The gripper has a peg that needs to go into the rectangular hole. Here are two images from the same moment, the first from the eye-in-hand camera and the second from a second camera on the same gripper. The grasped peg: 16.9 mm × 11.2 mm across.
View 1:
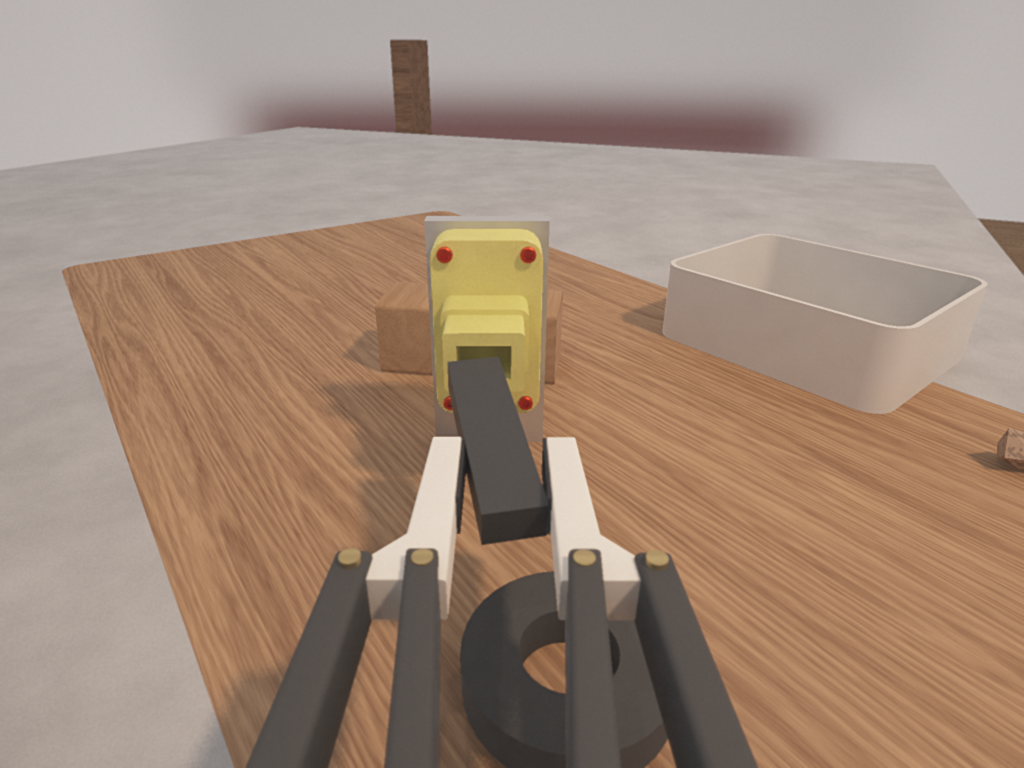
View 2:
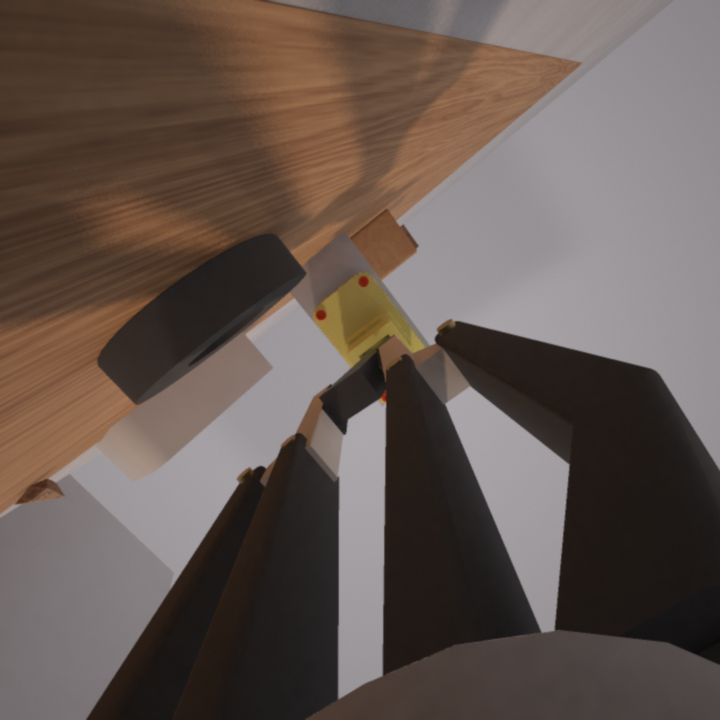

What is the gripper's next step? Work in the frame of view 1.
Tilt the peg's rear end 11.8 deg left and 8.2 deg to the near side, pivoting on its tip. Shift the peg 3.3 mm right and 0.7 mm to the near side. Then guide it straight in.

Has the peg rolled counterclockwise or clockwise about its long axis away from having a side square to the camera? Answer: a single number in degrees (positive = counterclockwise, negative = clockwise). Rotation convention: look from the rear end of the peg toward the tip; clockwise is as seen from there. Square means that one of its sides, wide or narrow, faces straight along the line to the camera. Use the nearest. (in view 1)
-11.9
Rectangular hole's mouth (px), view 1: (484, 363)
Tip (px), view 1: (473, 373)
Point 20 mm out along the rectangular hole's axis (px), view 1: (482, 391)
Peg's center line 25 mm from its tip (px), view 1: (486, 421)
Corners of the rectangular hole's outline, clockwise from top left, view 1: (456, 345), (511, 345), (511, 379), (457, 379)
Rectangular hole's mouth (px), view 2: (381, 355)
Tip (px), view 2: (386, 353)
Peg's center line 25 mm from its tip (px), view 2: (376, 366)
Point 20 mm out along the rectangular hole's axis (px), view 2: (383, 365)
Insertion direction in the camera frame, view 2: [0.00, -0.24, 0.97]
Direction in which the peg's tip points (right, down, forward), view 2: [0.25, -0.22, 0.94]
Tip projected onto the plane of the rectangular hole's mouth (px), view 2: (386, 350)
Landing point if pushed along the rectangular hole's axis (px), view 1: (474, 364)
